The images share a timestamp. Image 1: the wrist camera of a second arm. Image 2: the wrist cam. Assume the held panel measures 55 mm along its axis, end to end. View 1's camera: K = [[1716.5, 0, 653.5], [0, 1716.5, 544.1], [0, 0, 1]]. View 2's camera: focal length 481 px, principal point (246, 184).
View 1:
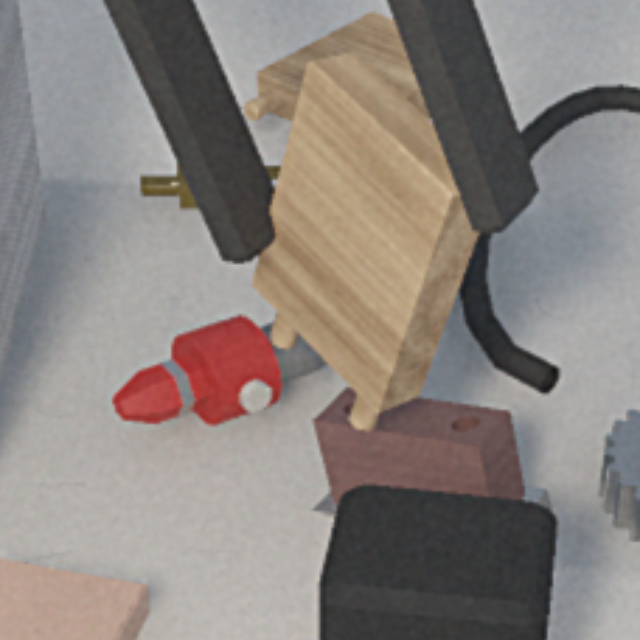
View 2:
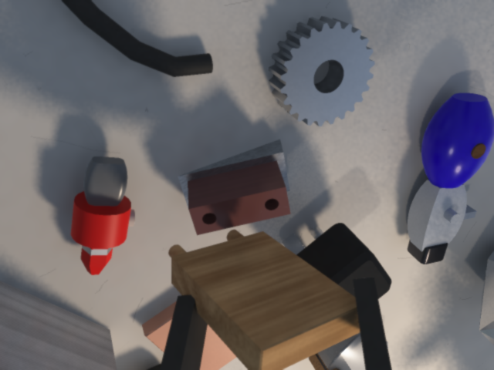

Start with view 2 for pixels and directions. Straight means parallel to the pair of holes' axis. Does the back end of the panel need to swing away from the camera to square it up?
Yes

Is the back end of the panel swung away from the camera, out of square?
No

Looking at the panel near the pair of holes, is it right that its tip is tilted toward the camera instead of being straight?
No

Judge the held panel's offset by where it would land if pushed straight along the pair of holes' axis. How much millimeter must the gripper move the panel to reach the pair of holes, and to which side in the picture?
13.4 mm to the right

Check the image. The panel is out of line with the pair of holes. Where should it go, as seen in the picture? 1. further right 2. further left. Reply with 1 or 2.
1

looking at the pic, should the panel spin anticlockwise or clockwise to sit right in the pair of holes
anticlockwise

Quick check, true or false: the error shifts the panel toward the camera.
False

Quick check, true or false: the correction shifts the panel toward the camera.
True

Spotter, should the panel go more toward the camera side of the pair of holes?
Yes

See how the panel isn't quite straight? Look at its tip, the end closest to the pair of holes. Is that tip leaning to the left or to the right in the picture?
Left

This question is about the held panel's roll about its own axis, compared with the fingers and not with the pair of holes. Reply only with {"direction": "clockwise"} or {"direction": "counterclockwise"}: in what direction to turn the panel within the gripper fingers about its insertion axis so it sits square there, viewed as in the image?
{"direction": "counterclockwise"}
